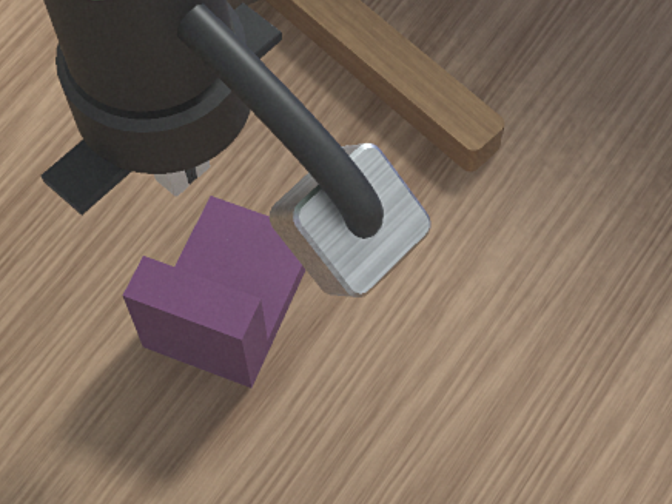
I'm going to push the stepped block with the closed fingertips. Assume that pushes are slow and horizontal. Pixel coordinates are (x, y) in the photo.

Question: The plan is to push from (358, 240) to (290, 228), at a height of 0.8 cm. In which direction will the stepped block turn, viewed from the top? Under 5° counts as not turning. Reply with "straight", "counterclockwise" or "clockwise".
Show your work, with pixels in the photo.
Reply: In the photo, it goes mostly left.
The center of mass is at (215, 303). Projected to the push's height, it's at (217, 314).
The push's line passes above the center of mass.
Pushing left, above the center of mass, turns it counterclockwise.
Answer: counterclockwise
